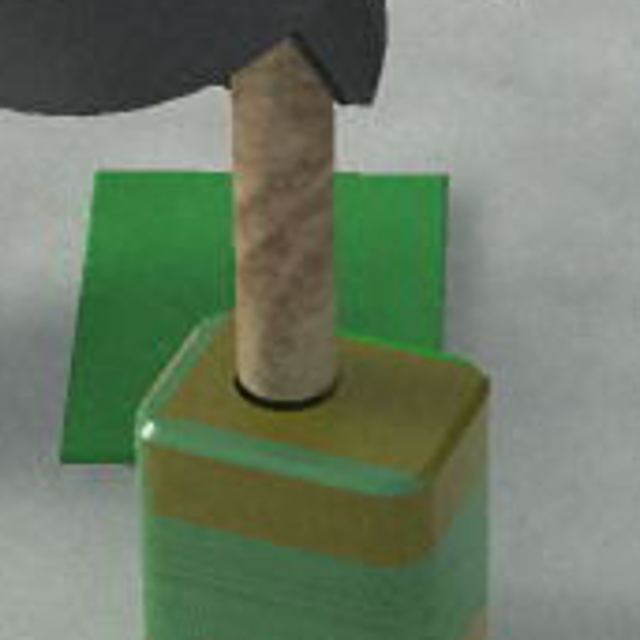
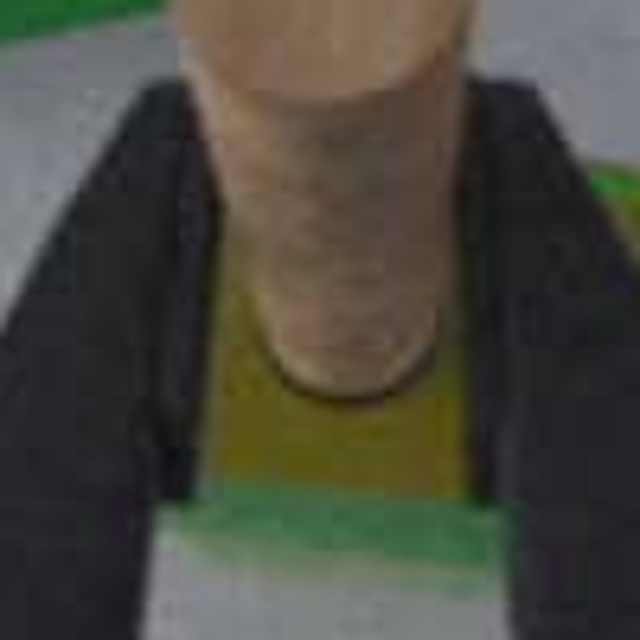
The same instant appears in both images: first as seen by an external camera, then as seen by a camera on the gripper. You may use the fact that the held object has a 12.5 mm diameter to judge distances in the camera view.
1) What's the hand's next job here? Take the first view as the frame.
It's lined up and straight, so push it straight in.
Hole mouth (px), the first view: (287, 380)
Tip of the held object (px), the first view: (287, 371)
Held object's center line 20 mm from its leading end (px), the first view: (285, 241)
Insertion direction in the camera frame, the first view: [0.01, 0.79, 0.62]
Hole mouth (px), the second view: (349, 316)
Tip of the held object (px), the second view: (349, 309)
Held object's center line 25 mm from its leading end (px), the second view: (344, 245)
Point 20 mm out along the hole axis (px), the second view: (345, 267)
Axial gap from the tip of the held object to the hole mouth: 1 mm
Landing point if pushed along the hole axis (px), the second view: (349, 311)
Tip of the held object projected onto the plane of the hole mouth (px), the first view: (287, 378)
